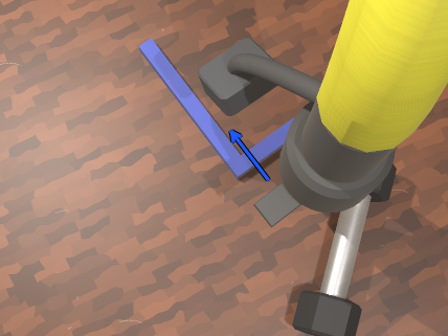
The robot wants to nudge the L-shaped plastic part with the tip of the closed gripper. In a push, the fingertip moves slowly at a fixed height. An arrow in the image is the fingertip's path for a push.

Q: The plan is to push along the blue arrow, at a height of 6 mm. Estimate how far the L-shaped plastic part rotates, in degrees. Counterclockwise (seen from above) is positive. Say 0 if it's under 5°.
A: 0

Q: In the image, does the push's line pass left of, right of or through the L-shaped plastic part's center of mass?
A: Through it

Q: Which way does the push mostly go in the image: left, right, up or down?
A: up

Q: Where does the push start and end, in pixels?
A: From (267, 179) to (231, 132)
